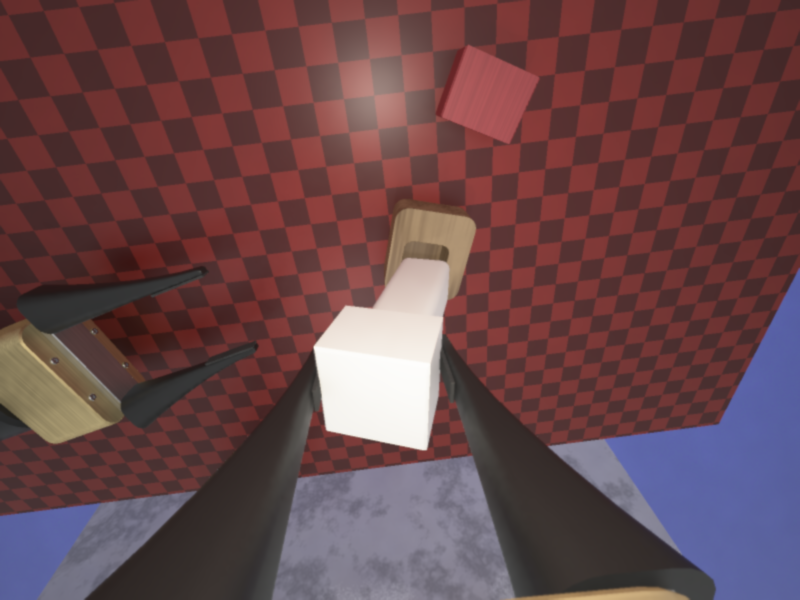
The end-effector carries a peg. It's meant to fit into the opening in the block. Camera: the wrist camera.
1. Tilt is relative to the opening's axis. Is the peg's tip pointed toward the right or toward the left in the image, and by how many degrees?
Toward the right, 17°
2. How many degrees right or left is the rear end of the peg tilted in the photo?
17° left.
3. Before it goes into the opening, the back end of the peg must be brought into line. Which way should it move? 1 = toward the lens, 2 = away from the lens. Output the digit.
2
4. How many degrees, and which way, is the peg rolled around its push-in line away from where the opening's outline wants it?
10° counterclockwise.
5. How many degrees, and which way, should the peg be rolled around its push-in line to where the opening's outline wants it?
10° clockwise.
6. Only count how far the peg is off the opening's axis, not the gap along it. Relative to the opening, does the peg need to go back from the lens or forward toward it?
Back from the lens, 8 mm.
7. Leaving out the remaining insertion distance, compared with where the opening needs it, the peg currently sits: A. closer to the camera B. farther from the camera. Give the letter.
A
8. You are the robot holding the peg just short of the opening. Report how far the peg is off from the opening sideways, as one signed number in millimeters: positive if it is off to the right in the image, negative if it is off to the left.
-3 mm
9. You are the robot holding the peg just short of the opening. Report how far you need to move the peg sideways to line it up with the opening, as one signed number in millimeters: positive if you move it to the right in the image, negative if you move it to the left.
+3 mm
